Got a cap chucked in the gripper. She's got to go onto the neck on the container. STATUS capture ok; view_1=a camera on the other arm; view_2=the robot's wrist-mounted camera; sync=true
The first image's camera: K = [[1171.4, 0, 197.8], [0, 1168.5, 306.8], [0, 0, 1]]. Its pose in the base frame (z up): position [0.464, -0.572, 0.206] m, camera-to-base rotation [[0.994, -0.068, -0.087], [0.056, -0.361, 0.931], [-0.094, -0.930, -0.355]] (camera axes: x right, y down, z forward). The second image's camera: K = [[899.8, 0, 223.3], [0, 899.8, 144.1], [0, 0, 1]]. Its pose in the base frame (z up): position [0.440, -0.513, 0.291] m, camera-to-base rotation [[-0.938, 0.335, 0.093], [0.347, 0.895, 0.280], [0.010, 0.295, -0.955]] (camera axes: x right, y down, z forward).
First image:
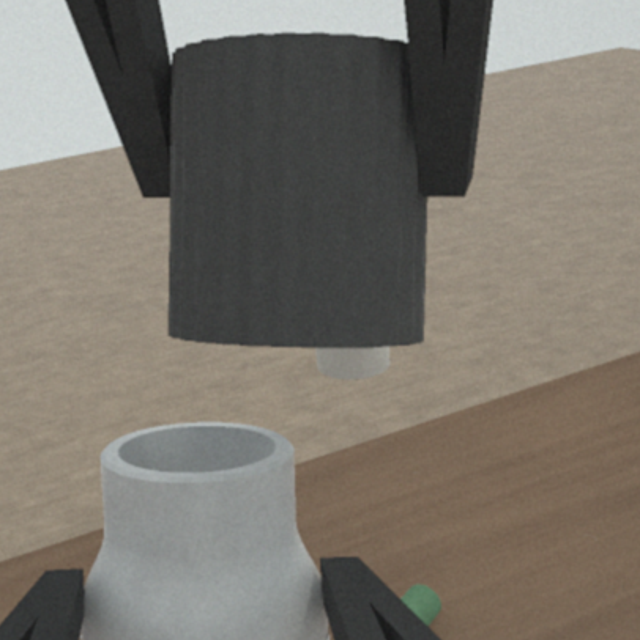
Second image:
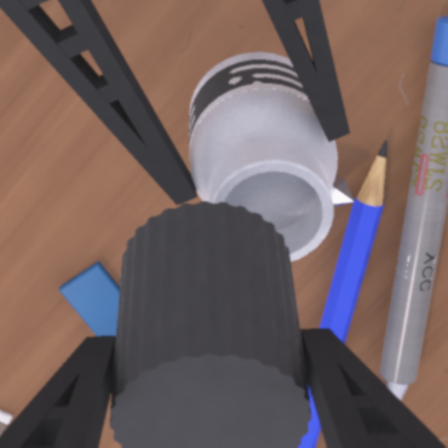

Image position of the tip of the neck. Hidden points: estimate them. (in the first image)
(196, 447)
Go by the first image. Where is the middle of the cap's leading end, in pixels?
(294, 337)
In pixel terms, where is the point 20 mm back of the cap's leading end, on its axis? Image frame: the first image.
(298, 152)
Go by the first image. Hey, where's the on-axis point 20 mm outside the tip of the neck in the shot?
(189, 274)
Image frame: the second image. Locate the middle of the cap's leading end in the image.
(206, 265)
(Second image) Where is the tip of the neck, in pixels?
(271, 215)
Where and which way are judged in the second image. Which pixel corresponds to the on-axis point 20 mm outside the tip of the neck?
(282, 285)
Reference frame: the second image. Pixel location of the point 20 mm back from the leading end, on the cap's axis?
(209, 362)
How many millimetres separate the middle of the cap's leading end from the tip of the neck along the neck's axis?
13 mm
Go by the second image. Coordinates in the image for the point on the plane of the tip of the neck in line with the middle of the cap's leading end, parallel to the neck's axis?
(204, 221)
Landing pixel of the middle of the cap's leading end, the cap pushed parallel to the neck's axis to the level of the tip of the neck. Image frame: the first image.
(297, 454)
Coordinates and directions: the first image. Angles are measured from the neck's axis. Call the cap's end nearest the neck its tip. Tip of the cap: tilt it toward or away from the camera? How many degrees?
Away, 7°
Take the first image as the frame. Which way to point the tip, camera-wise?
Away from the camera.
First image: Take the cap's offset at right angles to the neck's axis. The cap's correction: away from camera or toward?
Away from the camera.
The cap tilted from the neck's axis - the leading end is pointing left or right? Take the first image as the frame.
left
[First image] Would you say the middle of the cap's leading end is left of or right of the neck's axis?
right
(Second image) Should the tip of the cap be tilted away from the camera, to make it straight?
Yes
